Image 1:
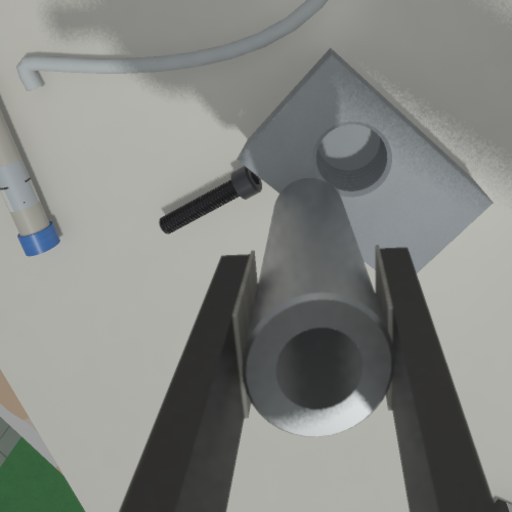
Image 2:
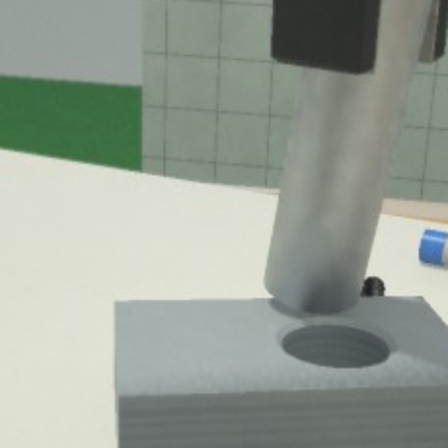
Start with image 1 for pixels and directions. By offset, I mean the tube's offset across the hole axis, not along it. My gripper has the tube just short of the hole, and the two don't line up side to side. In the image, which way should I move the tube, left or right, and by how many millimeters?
Right, 16.1 mm

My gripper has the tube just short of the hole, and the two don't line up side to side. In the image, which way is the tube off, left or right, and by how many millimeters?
Left, 16.1 mm

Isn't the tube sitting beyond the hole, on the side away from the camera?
Yes

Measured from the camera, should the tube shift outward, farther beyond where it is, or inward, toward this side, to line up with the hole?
Inward

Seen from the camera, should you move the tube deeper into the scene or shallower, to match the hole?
Shallower

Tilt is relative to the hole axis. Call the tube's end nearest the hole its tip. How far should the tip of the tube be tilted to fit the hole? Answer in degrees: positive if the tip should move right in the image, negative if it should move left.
+4°

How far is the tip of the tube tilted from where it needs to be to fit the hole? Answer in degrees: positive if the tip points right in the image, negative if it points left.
-4°

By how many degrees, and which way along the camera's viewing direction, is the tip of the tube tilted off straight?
10° away from the camera

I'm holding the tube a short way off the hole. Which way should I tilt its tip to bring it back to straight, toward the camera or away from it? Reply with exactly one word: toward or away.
toward

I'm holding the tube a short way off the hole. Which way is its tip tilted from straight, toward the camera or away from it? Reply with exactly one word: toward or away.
away
